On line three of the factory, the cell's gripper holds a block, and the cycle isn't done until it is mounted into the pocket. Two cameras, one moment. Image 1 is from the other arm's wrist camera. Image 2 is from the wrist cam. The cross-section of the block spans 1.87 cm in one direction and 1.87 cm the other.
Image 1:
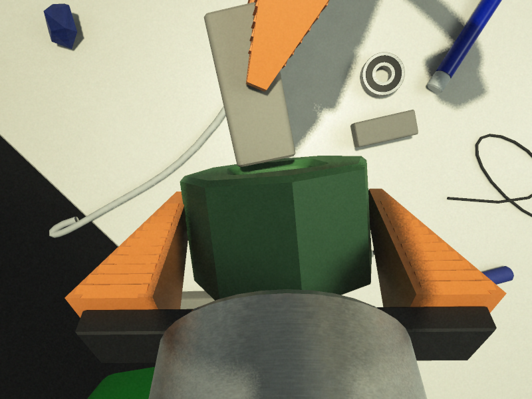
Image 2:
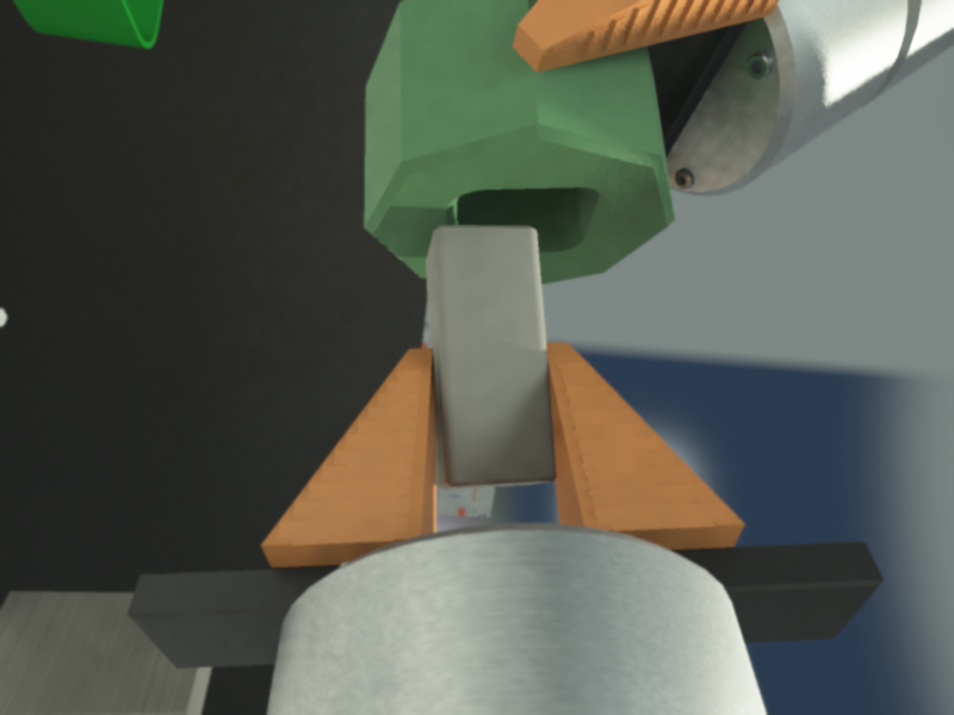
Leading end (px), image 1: (267,158)
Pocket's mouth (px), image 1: (274,166)
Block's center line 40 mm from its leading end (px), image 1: (240,32)
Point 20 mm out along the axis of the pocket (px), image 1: (268,99)
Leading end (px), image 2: (478,244)
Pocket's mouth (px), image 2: (524,231)
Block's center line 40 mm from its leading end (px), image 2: (492,456)
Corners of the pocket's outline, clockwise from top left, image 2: (457,196), (605,192), (580,259), (457,263)
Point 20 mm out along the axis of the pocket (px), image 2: (532,330)
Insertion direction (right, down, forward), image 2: [-0.04, -0.95, 0.31]
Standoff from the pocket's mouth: 1.8 mm
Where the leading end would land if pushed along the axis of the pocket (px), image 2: (478,235)
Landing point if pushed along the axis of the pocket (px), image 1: (267,164)
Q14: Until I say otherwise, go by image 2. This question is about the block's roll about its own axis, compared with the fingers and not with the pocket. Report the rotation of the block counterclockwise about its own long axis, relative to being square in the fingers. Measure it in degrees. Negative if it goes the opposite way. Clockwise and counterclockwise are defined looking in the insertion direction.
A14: -10
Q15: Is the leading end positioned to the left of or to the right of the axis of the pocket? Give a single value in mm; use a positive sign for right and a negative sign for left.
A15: -8.9
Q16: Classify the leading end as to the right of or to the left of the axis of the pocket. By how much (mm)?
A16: Left, 8.9 mm
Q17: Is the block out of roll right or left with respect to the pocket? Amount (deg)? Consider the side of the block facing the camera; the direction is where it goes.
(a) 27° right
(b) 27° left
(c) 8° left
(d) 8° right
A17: d
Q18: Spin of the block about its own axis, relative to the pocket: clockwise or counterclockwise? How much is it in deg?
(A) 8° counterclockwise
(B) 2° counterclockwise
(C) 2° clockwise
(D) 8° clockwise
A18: D
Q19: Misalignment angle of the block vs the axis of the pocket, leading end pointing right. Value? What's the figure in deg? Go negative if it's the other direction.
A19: -1
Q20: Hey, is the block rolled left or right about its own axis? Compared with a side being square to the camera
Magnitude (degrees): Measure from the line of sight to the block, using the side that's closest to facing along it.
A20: Right, 11°
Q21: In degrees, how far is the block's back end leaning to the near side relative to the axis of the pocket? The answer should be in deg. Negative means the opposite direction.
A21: -6
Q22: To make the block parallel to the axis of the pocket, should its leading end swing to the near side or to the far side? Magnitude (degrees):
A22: Far side, 6°
